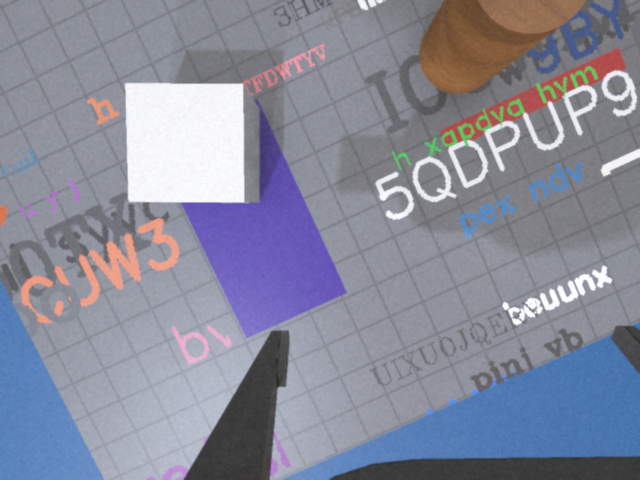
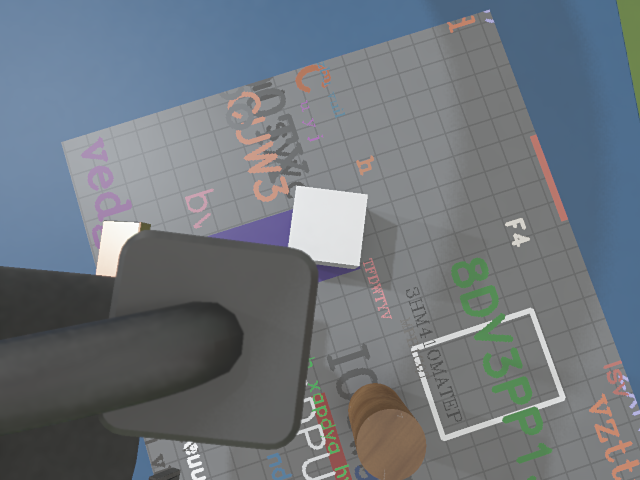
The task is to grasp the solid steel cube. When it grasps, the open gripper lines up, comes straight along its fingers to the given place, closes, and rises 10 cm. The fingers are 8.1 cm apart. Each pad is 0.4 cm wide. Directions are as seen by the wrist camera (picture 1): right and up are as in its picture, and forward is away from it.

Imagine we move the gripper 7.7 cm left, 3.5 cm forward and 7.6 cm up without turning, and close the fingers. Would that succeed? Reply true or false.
false

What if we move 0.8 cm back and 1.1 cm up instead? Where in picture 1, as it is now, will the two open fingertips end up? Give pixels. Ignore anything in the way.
[287, 297] and [633, 292]
